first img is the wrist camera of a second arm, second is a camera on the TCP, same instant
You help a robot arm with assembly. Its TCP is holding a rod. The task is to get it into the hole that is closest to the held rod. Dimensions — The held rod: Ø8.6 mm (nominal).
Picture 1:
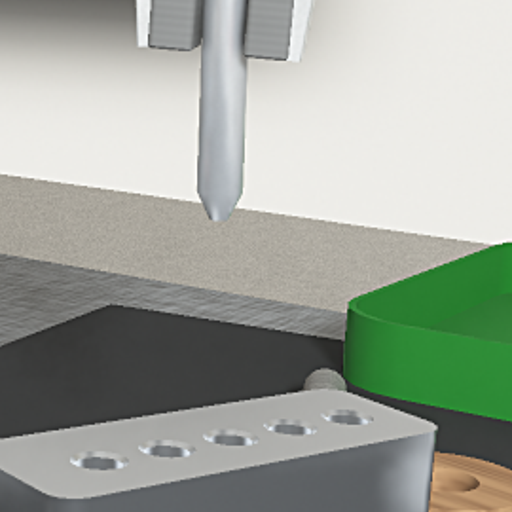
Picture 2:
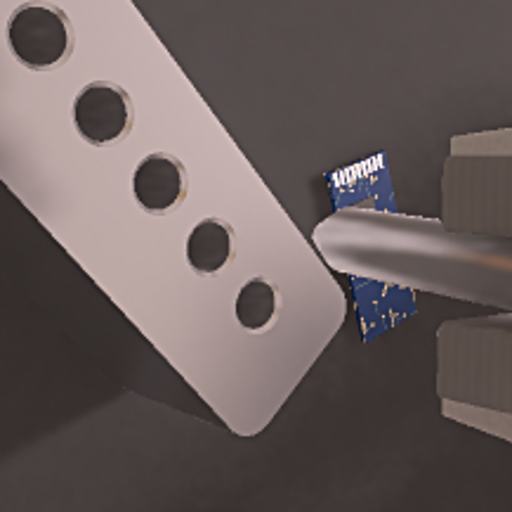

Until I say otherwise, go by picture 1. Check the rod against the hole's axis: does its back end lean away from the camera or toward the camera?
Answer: Away

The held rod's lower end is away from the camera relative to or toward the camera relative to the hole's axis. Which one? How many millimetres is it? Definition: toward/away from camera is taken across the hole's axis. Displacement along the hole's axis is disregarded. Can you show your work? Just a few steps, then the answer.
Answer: Picture 1: tip at (218, 219), hole at (231, 437)
Picture 2: tip at (322, 235), hole at (160, 184)
Let g be the gap along the axis, d the offset away from picture 1's camera, and s the offset to the right in picture 1
s ≈ -5.0 mm
In picture 1 it looks 40.1 mm out along the axis: 0.96 g + 0.29 d = 40.1
In picture 2 it looks 21.9 mm out along the axis: 0.51 g - 0.85 d - 0.12 s = 21.9
Solving: g = 41.8 mm, d = 0.0 mm
Answer: 0.0 mm

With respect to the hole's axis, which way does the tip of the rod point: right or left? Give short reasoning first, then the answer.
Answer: Tip at (218, 219)
30 mm back along its center line: (224, 56)
If it were straight, that would be at (229, 57)
The difference has a component of 4.8 px left
At about 5.48 px/mm, that's 4.8 / 5.48 = 0.9 mm
Its back end leans asin(0.9 / 30) = 2° that way, so its tip points right
Answer: Right

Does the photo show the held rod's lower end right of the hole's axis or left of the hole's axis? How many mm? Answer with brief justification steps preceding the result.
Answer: Tip at (218, 219), hole at (231, 437)
Gap along the axis ≈ 42.0 mm
Pushed straight in, it lands at (204, 435)
Its miss has a component of 26.3 px left
Scale that way ≈ 5.21 px/mm
Offset = 26.3 / 5.21 = 5.0 mm
Answer: 5.0 mm left

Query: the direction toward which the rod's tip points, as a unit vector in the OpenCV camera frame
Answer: [-0.03, 0.98, 0.19]

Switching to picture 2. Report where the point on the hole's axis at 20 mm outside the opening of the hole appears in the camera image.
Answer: (229, 190)

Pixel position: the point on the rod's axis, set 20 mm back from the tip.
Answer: (426, 254)

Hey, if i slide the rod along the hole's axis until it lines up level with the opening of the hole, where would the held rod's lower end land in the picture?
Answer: (161, 214)

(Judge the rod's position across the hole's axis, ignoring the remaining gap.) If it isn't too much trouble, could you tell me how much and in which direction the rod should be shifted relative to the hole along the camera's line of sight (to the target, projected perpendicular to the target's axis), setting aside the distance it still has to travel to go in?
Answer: 0.8 mm toward the camera

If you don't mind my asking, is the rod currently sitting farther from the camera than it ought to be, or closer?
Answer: farther
